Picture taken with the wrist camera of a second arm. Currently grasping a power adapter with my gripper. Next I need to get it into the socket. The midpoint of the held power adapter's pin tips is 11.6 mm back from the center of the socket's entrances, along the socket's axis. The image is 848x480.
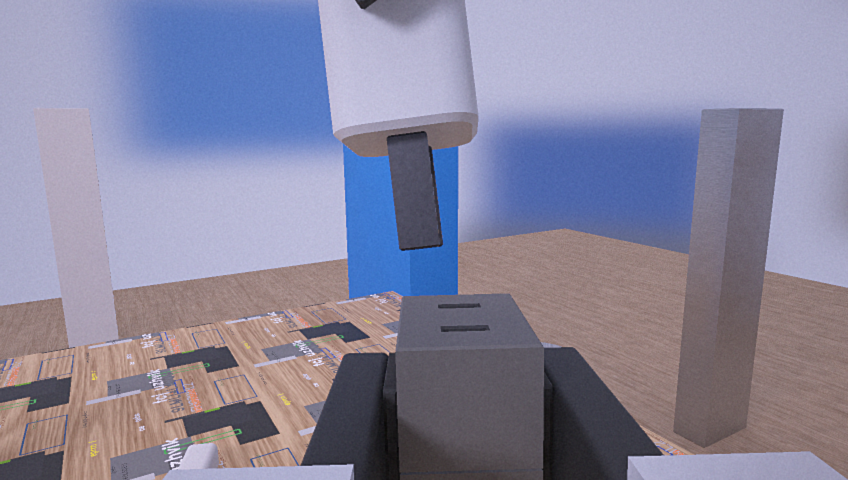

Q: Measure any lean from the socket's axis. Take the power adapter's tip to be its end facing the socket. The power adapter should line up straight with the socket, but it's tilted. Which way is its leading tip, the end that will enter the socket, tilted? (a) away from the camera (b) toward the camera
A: b
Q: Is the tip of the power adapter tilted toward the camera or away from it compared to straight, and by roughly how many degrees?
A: Toward the camera, 10°
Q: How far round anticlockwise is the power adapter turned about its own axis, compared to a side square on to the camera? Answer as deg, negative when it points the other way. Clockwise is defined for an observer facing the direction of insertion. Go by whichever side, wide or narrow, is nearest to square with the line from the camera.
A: -4
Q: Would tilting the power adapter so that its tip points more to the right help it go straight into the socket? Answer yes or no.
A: no
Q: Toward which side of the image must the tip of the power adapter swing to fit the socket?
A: Left
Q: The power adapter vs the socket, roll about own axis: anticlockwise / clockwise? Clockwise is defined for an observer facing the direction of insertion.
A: Clockwise
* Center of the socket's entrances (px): (461, 316)
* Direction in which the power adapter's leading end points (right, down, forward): [0.12, 0.99, -0.02]
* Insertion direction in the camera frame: [0.03, 0.99, 0.16]
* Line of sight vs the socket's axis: 73°
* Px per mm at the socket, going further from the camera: 1.8
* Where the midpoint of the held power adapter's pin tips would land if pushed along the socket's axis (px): (424, 315)
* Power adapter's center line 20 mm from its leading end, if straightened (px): (419, 127)
